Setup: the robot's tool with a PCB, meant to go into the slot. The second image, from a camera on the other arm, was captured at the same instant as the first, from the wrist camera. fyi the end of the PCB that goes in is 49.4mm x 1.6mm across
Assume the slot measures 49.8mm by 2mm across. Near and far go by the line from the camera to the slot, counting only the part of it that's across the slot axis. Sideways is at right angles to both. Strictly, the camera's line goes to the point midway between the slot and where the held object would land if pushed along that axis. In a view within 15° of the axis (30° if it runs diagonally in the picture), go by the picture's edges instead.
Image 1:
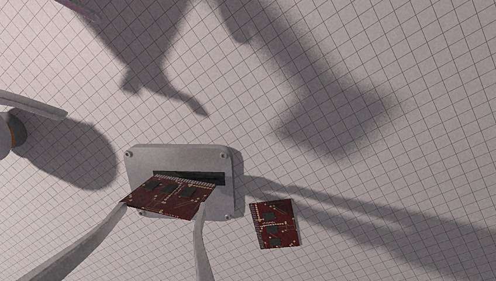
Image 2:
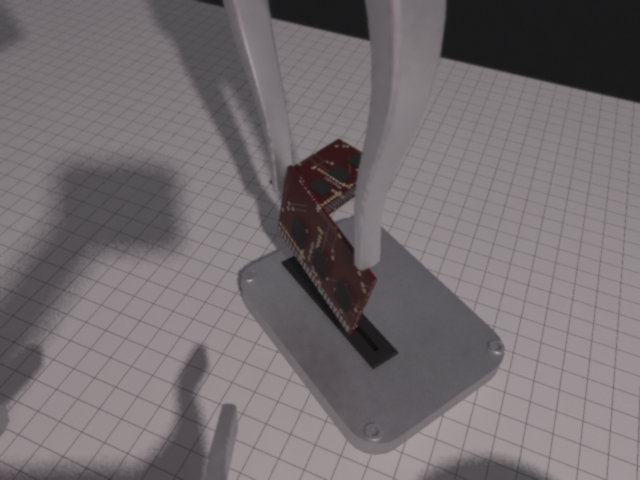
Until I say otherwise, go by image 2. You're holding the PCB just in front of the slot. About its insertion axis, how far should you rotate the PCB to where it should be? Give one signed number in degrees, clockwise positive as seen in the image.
-2°

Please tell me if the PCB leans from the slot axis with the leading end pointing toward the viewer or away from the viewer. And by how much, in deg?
8 deg away

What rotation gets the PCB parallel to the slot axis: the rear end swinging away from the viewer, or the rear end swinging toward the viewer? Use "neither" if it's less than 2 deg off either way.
Away

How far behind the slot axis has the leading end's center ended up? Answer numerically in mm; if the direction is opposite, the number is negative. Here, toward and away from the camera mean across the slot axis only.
-2.0

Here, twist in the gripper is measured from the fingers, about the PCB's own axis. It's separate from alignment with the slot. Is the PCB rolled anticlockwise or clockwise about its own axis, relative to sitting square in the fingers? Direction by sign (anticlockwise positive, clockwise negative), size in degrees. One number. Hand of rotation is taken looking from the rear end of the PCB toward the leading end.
0

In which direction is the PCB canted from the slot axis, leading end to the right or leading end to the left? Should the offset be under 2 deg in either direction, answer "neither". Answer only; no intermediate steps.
Left

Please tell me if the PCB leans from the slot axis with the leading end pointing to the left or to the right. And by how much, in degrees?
7 deg left

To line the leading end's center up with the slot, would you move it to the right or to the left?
Right

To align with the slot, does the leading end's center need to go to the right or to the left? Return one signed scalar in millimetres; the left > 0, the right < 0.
-9.0
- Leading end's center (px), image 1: [184, 179]
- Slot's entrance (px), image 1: [188, 178]
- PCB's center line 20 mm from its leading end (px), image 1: [168, 195]
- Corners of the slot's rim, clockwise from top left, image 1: [159, 176], [218, 178], [218, 180], [159, 178]
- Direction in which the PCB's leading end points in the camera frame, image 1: [0.30, -0.35, 0.89]
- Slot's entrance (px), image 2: [336, 303]
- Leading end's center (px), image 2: [313, 279]
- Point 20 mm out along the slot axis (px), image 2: [339, 268]
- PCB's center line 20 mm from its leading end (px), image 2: [322, 248]
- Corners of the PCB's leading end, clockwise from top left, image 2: [277, 231], [281, 230], [352, 332], [348, 334]
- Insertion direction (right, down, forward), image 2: [-0.04, 0.69, 0.72]
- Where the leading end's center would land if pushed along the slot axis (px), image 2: [312, 306]
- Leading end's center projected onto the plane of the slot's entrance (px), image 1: [192, 169]

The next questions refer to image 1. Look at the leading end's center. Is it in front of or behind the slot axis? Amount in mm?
9.0 mm in front
